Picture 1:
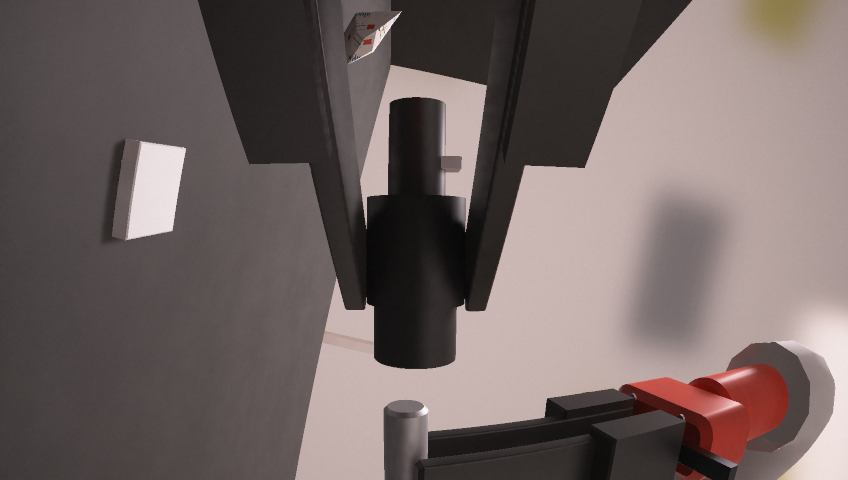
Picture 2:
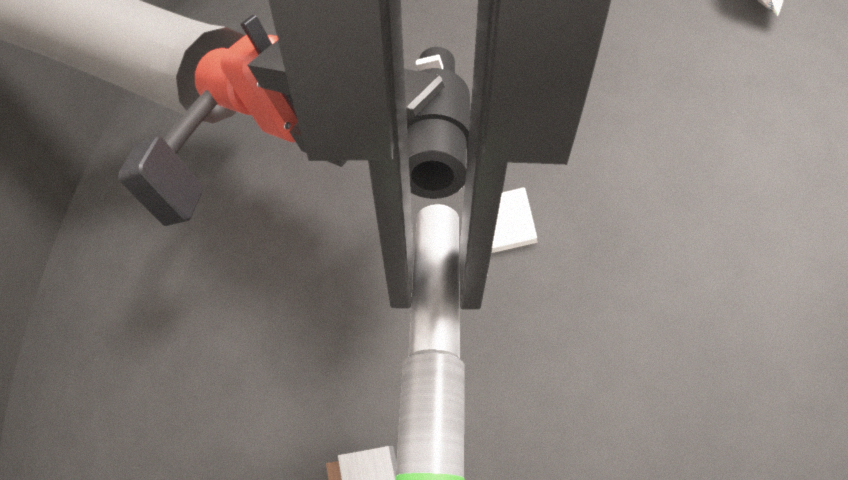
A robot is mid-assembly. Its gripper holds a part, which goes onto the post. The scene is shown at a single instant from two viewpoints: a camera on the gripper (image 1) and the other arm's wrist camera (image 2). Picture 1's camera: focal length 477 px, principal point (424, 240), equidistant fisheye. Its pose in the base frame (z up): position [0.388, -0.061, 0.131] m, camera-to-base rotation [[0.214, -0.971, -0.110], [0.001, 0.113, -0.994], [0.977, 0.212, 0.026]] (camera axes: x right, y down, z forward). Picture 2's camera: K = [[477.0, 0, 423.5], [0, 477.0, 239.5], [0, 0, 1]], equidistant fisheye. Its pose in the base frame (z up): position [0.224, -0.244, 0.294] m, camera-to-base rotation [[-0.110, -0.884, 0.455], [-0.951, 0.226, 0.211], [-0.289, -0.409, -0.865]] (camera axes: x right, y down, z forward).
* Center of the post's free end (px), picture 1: (405, 406)
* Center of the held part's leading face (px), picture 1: (414, 357)
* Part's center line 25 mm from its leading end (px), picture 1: (415, 284)
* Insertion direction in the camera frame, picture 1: [-0.01, 1.00, 0.02]
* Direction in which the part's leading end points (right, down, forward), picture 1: [-0.01, 1.00, 0.02]
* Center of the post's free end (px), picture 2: (437, 215)
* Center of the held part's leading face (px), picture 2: (432, 176)
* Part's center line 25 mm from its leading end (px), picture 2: (434, 135)
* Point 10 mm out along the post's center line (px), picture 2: (438, 196)
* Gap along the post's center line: 18.3 mm
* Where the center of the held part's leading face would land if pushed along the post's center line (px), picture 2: (431, 211)
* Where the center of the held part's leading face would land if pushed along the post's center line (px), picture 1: (414, 407)

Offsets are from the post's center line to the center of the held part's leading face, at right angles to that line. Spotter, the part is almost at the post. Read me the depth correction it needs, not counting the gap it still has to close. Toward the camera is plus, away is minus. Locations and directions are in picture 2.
-2.5 mm

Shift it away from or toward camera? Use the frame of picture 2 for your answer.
Away
